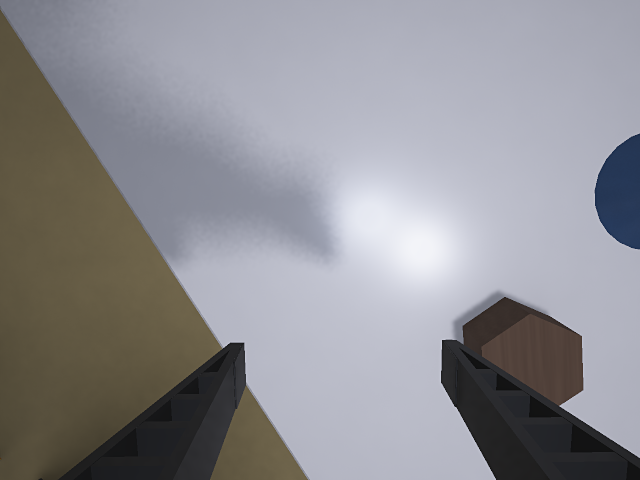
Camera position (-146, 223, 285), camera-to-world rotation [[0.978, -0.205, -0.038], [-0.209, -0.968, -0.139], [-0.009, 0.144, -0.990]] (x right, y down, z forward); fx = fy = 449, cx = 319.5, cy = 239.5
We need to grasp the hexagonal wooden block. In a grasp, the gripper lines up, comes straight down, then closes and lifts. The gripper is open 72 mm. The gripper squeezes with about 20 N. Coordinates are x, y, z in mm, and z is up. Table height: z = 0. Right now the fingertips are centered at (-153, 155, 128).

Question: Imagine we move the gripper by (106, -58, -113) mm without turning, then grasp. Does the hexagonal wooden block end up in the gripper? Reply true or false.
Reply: true

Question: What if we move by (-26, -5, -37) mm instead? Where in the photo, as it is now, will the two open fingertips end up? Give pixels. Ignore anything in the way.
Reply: (207, 351) and (366, 349)

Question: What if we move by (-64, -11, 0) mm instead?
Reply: (85, 423) and (276, 421)

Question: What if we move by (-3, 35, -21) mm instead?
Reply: (227, 262) and (406, 259)

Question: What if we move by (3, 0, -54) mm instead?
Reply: (270, 315) and (418, 313)
